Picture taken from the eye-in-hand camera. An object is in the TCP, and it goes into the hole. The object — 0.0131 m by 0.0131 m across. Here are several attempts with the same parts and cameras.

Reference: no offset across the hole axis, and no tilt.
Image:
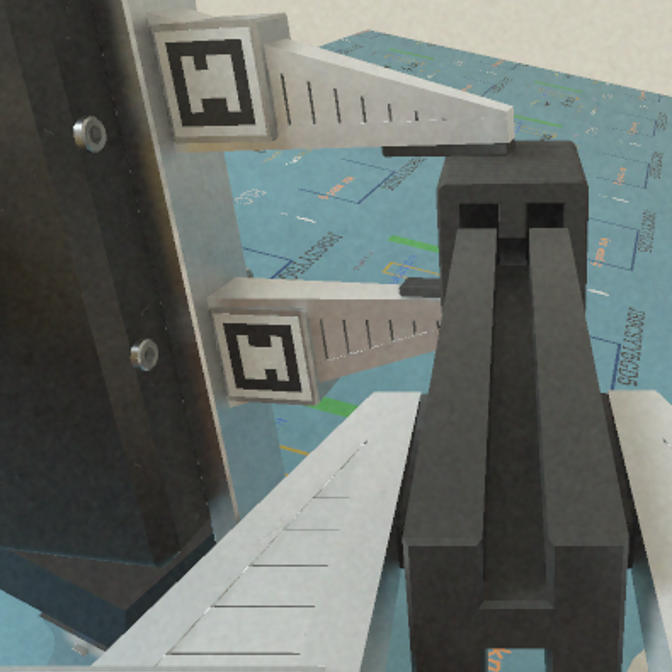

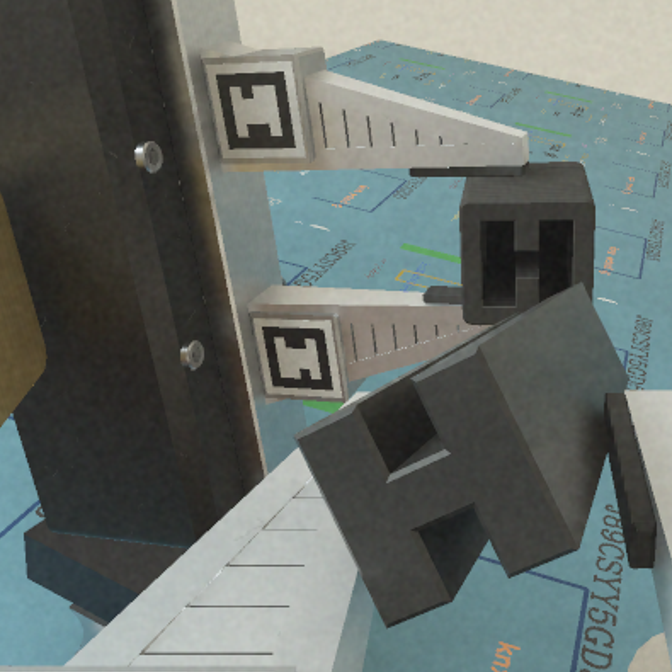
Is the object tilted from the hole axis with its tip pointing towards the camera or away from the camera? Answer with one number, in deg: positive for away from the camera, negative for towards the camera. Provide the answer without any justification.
18.2

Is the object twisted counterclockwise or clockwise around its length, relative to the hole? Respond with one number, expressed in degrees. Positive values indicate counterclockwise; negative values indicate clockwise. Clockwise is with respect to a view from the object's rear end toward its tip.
27.9

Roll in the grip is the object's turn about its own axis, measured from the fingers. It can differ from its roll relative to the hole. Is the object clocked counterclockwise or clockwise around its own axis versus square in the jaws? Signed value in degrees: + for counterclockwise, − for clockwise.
26.1

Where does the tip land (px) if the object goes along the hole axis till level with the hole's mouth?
(551, 285)

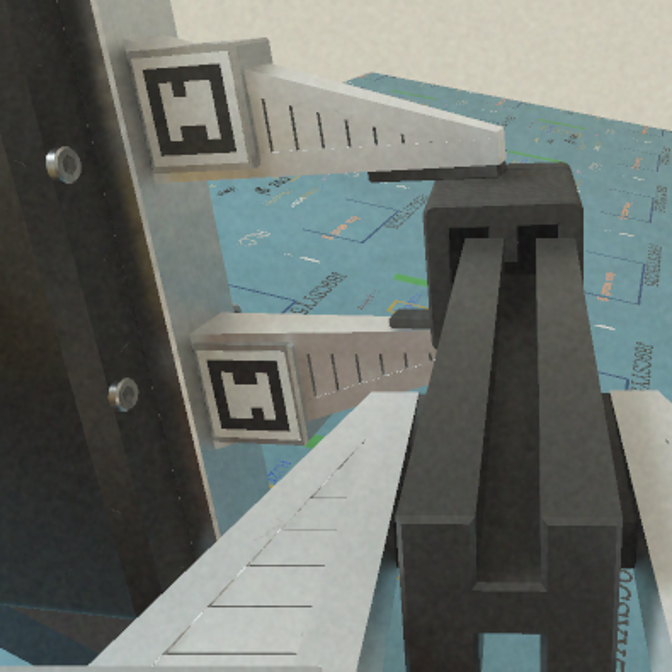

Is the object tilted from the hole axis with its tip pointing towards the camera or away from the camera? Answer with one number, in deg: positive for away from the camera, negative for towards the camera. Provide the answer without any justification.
0.0

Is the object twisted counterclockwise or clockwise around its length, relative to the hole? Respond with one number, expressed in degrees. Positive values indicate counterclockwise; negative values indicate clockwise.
-1.3

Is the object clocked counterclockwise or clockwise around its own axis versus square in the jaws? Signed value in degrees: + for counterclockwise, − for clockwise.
0.0

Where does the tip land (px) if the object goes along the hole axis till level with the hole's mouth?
(520, 282)

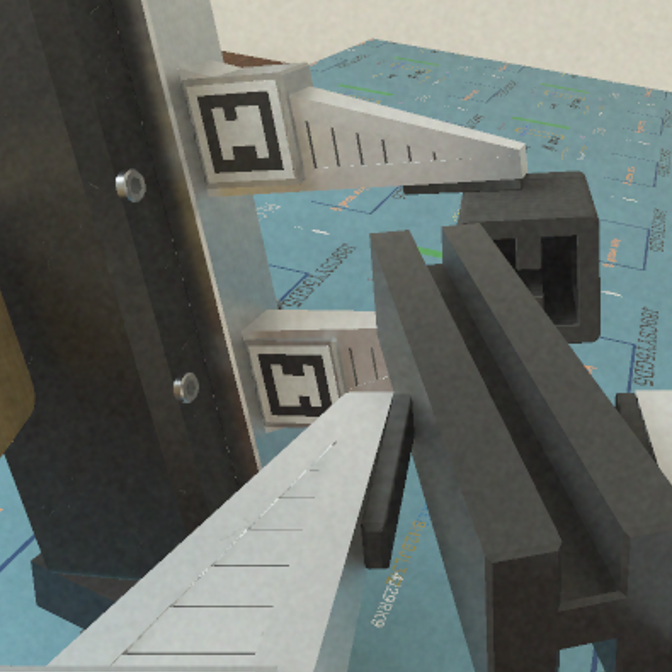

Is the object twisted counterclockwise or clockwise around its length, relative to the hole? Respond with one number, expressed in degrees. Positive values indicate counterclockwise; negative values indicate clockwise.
-2.3

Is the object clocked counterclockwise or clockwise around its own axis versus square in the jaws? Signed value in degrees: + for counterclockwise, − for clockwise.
-0.2

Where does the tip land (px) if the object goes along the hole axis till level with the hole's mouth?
(437, 236)

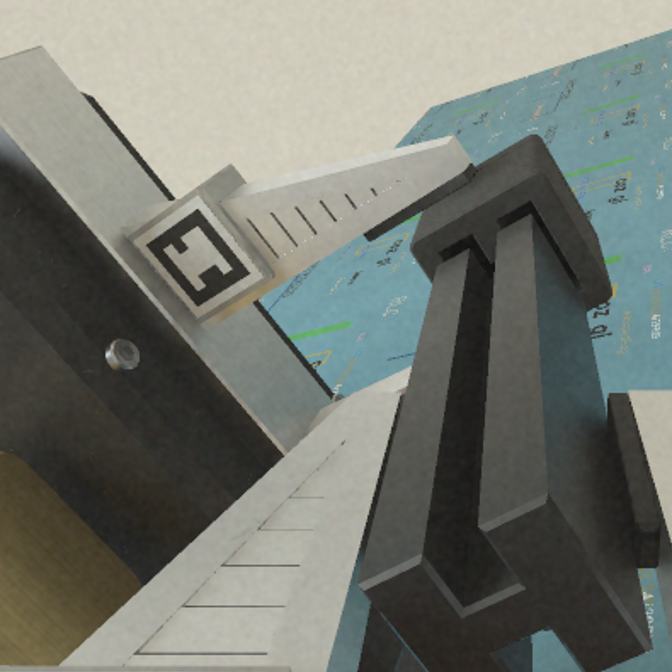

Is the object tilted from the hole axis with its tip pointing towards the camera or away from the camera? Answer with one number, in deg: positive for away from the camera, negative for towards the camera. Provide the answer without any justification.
0.2

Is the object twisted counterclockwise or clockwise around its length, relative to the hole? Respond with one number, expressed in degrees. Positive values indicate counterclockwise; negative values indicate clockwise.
0.0

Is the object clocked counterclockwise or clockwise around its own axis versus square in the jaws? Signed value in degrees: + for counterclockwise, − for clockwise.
29.8

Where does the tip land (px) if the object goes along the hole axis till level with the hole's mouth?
(511, 271)

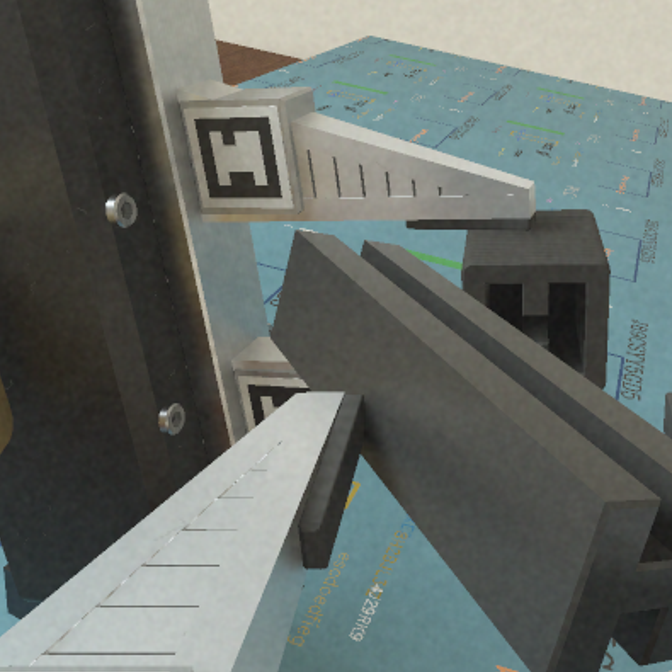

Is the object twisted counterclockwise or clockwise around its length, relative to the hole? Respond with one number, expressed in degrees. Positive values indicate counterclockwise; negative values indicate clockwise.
-19.3

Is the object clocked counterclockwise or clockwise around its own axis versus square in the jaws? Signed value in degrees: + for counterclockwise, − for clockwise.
-19.7

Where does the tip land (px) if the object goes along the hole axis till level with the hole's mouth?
(352, 253)

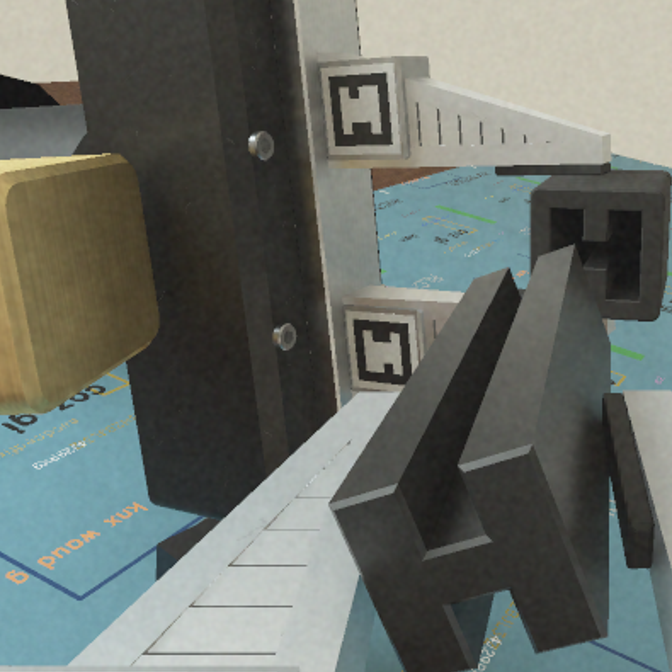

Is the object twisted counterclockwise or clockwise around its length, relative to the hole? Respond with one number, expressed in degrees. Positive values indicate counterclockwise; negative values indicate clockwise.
20.5

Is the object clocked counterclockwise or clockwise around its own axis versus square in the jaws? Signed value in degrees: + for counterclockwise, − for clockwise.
20.2

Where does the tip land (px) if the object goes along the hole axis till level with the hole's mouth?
(571, 267)

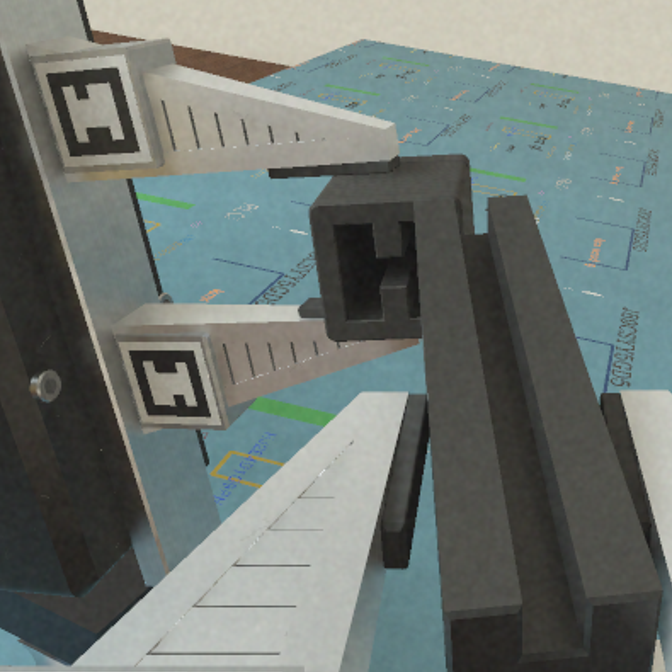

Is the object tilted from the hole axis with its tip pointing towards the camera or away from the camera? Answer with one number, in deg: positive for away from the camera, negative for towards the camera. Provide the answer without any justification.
-6.5

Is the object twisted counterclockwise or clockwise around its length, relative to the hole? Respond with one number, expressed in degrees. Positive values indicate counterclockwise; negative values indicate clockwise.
-2.4

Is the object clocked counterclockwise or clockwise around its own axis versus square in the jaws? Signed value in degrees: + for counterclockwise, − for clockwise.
-0.6

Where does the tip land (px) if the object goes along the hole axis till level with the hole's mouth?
(473, 227)
